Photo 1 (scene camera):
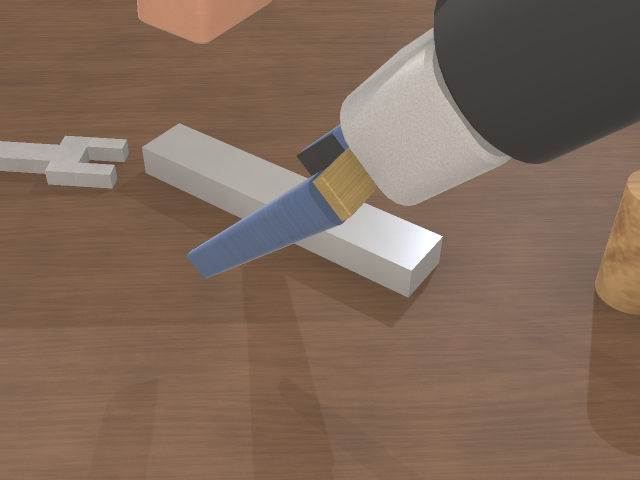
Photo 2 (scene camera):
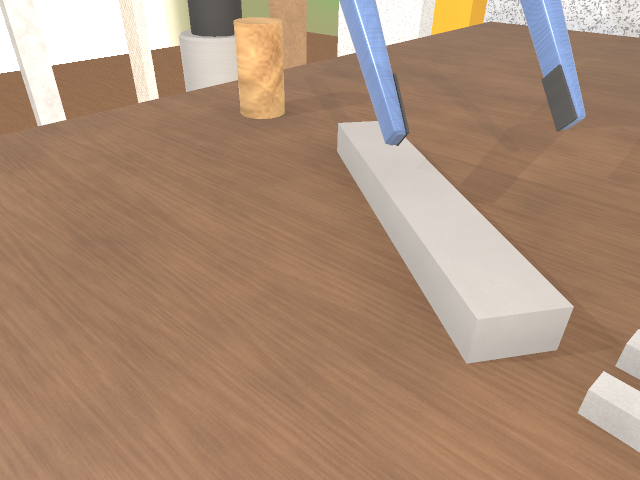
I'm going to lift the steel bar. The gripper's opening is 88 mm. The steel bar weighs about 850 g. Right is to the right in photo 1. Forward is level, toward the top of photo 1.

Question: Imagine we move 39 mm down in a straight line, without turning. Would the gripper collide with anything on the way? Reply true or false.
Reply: true
